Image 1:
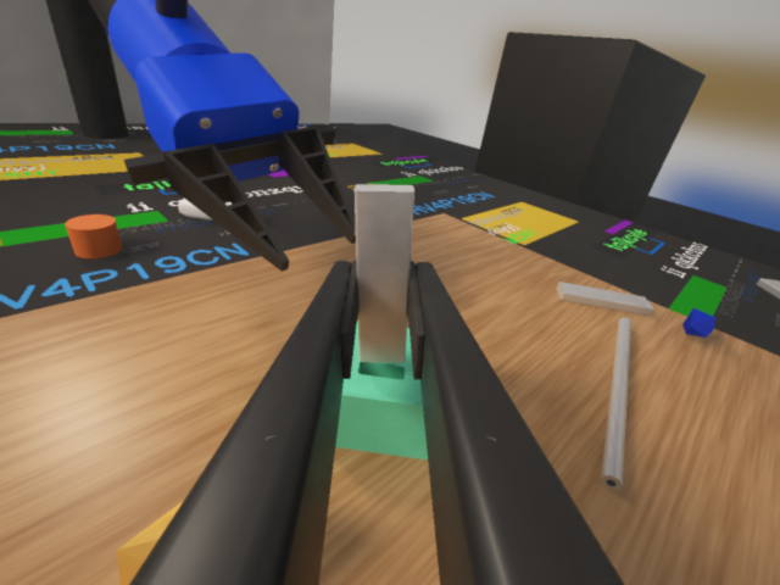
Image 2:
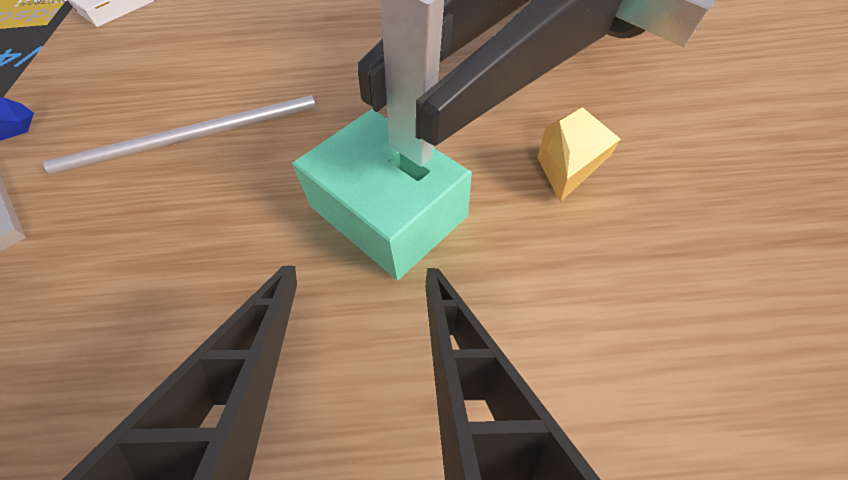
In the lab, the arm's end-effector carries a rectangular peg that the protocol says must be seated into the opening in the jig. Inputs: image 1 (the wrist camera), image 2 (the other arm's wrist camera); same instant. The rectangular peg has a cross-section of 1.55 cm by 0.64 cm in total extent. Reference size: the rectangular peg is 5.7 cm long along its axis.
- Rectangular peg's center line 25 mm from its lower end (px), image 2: (410, 94)
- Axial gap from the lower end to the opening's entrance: 7.1 mm
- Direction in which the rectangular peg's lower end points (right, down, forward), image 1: [-0.02, 0.86, 0.51]
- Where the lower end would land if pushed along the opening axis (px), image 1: (380, 371)
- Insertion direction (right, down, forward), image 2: [0.04, 0.55, 0.83]
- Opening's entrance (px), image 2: (408, 165)
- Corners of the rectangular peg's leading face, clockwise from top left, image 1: (360, 349), (404, 350), (405, 362), (358, 362)
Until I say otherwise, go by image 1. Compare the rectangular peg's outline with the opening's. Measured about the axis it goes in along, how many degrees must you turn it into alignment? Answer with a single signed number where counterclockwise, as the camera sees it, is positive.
-4 degrees
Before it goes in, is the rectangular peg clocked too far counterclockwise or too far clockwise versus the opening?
counterclockwise
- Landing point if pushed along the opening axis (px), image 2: (411, 164)
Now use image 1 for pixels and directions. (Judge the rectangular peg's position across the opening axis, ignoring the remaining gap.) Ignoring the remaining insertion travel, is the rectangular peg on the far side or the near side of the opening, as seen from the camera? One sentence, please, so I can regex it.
It is on the near side.
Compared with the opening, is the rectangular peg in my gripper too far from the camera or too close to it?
It's too close to the camera.
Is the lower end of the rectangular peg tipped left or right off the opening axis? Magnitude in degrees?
6 degrees right
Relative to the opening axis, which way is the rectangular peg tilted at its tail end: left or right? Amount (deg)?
6 degrees left
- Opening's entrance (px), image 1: (381, 369)
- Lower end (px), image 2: (410, 150)
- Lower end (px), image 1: (382, 356)
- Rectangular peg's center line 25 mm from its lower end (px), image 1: (383, 292)
